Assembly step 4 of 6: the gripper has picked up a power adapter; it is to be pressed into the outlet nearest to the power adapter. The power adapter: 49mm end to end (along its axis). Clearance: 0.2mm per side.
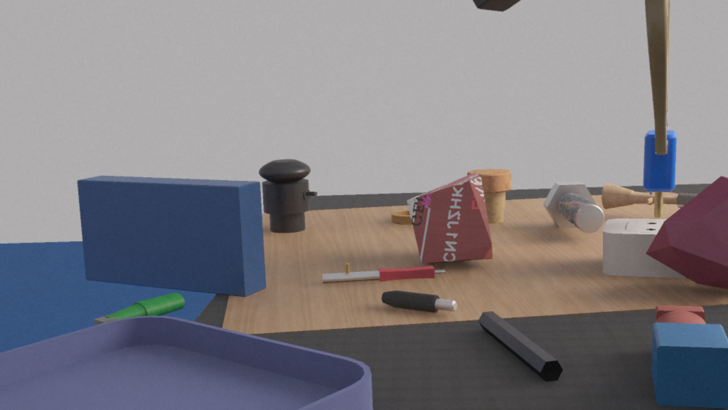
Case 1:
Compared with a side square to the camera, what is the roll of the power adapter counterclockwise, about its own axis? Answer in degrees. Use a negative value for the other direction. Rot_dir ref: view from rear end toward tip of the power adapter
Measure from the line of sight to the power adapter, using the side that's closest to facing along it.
-1
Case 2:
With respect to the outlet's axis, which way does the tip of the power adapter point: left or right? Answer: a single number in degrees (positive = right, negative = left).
-1
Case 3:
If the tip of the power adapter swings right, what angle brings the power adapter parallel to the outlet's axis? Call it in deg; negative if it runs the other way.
1
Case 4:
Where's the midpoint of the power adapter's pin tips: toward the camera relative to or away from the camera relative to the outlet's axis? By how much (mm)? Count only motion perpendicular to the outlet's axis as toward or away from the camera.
Hard to tell from this view: probably between 3 mm toward and 10 mm away. I'd look again from closer, or from another side.
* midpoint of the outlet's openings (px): (651, 226)
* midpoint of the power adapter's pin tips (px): (658, 215)
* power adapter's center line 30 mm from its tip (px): (660, 164)
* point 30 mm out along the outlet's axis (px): (652, 175)
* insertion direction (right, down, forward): [0.04, 0.99, 0.16]
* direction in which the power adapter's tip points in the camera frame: [0.01, 0.99, 0.15]
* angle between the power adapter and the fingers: 3°
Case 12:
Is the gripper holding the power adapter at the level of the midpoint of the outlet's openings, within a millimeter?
no
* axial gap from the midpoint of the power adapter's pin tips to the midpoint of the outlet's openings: 5 mm
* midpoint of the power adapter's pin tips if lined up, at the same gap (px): (651, 217)
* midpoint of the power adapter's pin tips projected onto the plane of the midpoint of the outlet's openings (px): (658, 224)
